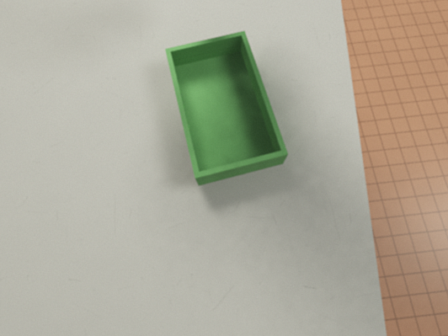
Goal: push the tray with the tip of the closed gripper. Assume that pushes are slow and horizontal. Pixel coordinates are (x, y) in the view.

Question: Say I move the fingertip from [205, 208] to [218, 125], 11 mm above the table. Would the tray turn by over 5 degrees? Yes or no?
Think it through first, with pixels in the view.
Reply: In the view, it goes mostly up.
The center of mass is at [222, 107].
The push's line passes through the center of mass.
Pushing up, through the center of mass, slides it with almost no turn.
Answer: No
